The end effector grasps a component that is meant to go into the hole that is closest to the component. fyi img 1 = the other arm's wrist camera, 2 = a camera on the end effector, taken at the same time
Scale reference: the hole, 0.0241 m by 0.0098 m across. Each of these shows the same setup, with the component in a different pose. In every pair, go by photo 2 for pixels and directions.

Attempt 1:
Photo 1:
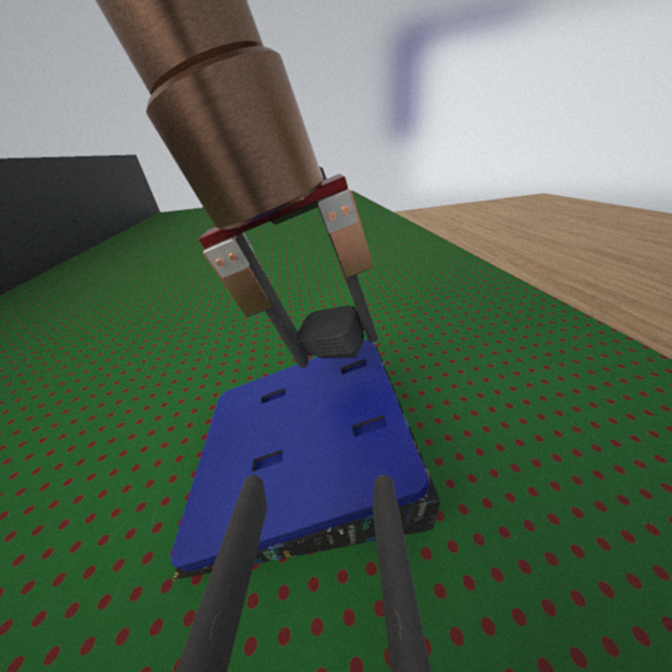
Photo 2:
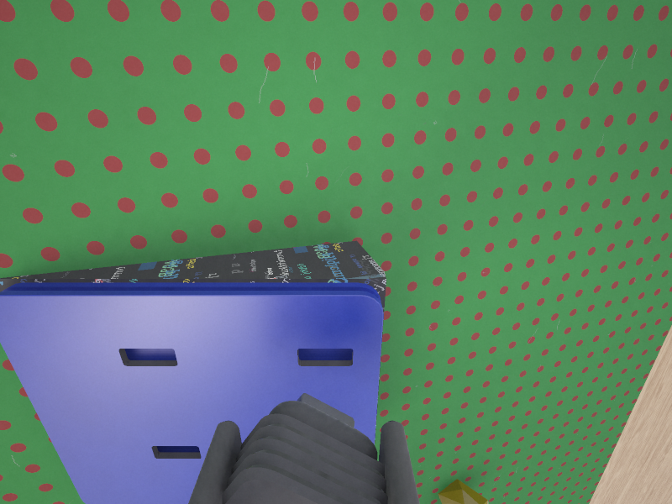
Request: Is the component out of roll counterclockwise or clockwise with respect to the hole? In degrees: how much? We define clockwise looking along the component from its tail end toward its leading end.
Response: clockwise, 30°

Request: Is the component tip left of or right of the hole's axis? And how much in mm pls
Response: right, 0.4 mm
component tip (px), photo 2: [324, 411]
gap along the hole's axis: 21.6 mm

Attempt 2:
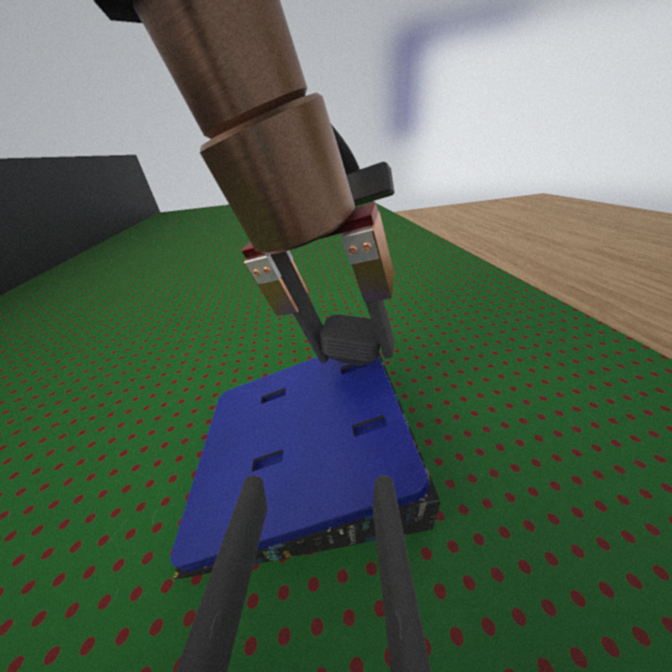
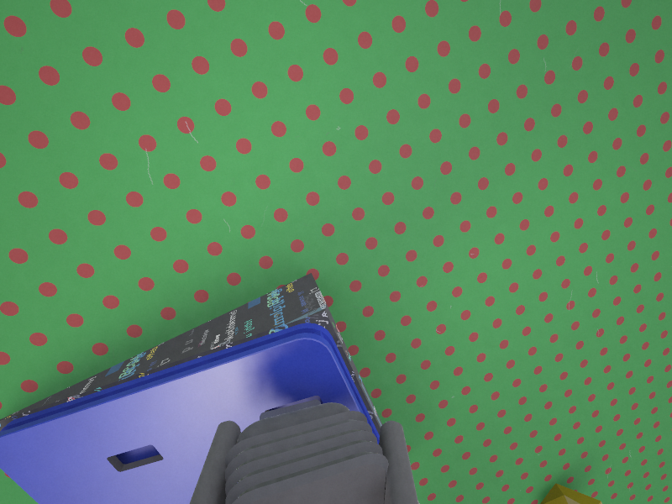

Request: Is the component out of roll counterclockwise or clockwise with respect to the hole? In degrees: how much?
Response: clockwise, 22°

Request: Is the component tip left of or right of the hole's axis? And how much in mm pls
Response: left, 1.8 mm
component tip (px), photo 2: [290, 414]
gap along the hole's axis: 4.3 mm

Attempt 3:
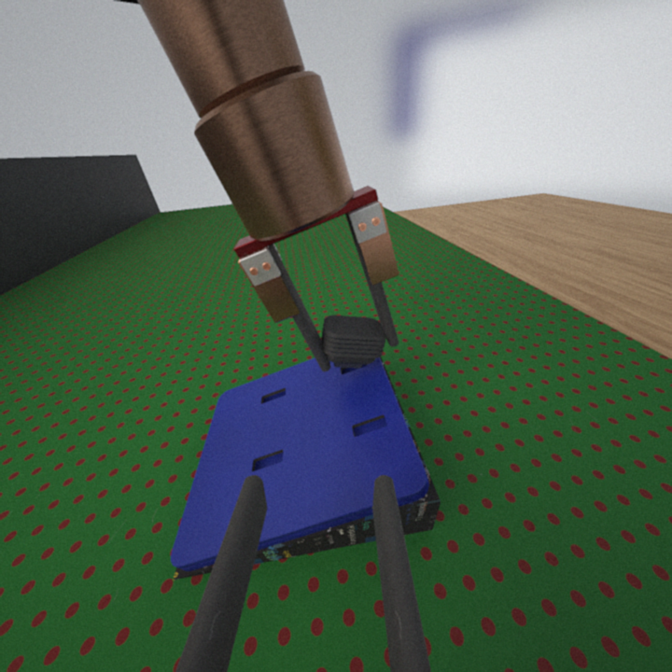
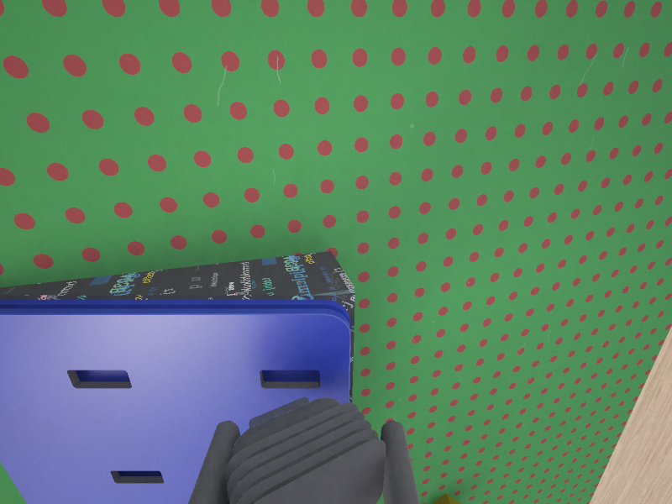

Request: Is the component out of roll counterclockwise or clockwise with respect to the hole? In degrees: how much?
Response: 0°

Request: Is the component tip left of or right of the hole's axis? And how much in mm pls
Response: left, 1.8 mm
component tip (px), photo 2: [279, 415]
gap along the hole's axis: 11.1 mm
